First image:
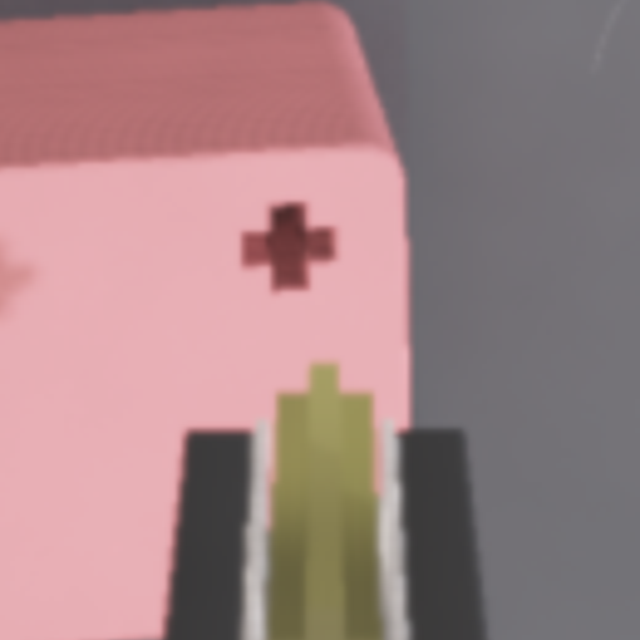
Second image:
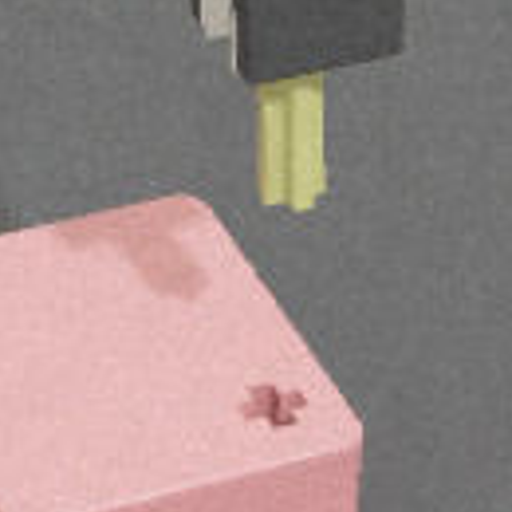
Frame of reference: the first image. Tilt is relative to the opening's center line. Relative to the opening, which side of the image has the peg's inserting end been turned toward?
Right

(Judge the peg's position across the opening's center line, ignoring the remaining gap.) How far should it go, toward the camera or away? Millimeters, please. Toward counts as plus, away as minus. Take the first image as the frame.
-0.9 mm

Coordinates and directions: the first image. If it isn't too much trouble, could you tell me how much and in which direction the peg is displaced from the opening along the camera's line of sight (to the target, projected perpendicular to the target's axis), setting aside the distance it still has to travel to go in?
0.9 mm toward the camera

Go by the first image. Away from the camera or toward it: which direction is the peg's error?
Toward the camera.
